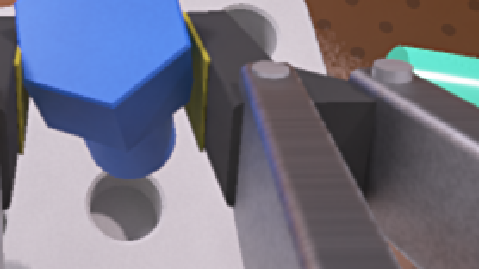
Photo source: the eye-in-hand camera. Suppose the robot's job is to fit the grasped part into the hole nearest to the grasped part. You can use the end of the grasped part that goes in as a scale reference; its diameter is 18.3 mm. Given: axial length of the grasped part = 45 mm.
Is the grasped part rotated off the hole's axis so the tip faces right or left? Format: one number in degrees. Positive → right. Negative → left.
10.5
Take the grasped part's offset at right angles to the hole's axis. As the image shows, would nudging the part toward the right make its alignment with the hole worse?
No
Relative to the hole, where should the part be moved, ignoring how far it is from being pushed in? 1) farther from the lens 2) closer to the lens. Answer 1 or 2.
2
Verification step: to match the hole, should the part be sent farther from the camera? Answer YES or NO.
NO
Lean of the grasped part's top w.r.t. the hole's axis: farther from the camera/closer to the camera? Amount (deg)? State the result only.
Farther, 0.2 degrees
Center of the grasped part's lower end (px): (131, 137)
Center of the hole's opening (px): (125, 204)
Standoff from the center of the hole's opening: 46.1 mm
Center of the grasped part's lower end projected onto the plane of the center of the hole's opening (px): (119, 198)
